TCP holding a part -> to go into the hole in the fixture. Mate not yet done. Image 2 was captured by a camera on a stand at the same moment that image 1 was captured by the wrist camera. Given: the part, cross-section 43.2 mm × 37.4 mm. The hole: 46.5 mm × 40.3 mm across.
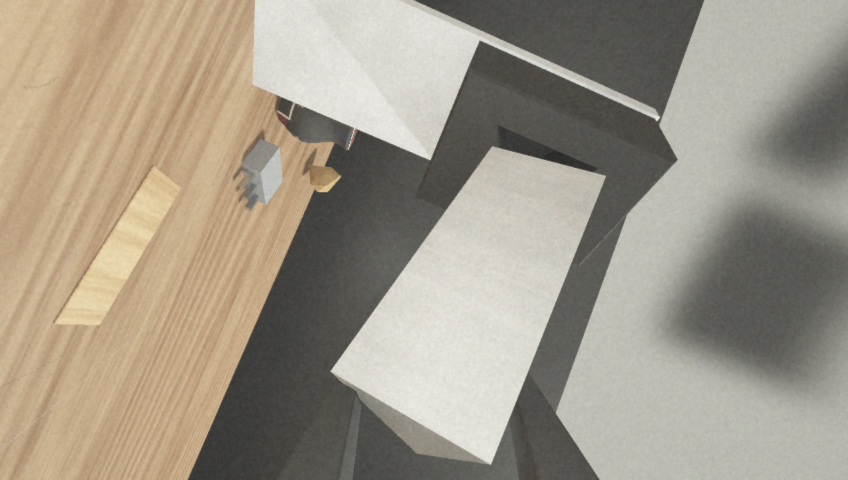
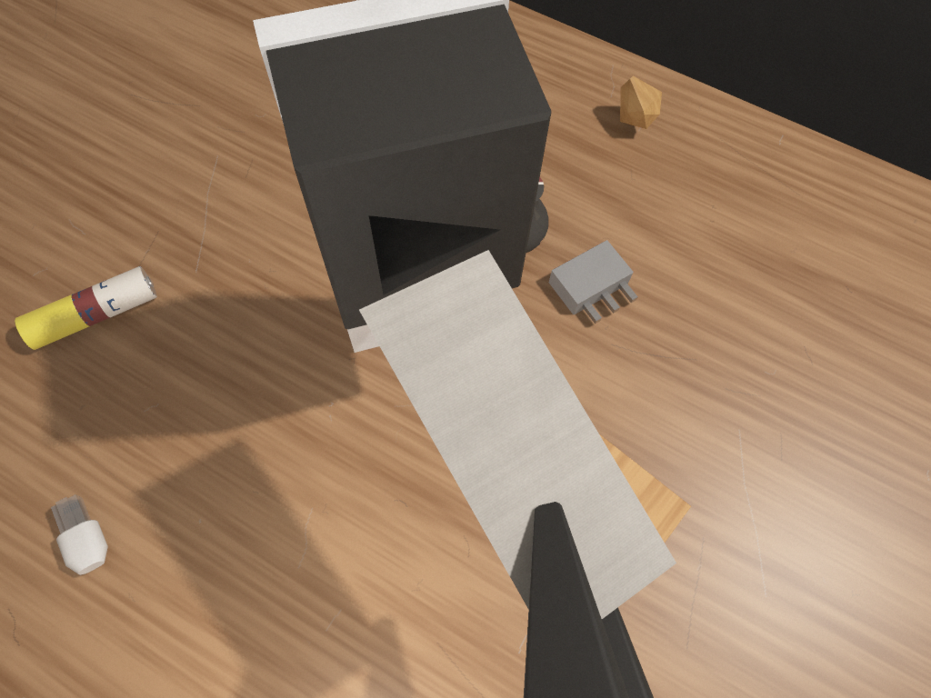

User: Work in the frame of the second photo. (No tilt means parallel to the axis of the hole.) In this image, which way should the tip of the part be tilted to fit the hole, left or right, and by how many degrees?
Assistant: Right, 13 degrees

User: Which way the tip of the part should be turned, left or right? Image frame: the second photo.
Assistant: It should be turned to the right.

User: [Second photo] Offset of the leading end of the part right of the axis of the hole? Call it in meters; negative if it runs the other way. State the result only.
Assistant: -0.0044

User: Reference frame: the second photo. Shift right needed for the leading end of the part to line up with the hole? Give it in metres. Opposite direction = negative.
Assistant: 0.0044

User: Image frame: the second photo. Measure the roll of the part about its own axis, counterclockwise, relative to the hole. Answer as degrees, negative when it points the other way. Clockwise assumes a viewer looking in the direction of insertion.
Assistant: 20

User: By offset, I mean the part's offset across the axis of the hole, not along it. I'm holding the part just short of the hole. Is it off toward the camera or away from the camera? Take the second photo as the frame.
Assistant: It's off toward the camera.

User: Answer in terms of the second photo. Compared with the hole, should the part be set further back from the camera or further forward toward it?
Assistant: Further back

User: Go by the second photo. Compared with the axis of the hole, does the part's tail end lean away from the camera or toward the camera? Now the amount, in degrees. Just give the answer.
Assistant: Away, 15 deg

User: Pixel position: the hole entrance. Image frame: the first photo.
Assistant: (531, 172)

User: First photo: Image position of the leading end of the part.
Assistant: (540, 185)

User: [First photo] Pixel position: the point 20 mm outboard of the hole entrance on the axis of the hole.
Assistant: (531, 197)

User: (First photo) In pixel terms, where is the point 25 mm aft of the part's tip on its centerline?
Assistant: (518, 227)

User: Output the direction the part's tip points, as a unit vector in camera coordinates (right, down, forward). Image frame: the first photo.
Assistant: [0.49, -0.68, 0.55]

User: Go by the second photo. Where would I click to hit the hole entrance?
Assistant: (418, 249)

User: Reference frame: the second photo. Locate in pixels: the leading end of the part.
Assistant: (417, 294)

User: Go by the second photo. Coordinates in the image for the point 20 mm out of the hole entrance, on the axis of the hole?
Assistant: (435, 304)

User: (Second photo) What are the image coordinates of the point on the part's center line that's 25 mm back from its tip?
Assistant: (459, 366)

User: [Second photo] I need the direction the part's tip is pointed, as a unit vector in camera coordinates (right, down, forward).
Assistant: [-0.50, -0.86, 0.13]

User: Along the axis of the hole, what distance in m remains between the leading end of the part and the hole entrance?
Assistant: 0.0163 m

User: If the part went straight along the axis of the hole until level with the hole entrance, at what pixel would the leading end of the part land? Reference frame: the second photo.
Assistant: (404, 249)

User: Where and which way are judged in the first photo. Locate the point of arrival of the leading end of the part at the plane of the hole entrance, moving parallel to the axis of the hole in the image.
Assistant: (540, 165)

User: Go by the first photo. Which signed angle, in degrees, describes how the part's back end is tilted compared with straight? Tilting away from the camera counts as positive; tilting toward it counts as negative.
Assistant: +6°

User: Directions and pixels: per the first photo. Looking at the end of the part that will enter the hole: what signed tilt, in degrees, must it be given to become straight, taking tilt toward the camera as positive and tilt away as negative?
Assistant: -6°

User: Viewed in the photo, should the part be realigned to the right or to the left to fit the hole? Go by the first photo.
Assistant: Left

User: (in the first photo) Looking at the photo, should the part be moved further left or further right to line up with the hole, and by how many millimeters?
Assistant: Further left, 3.7 mm
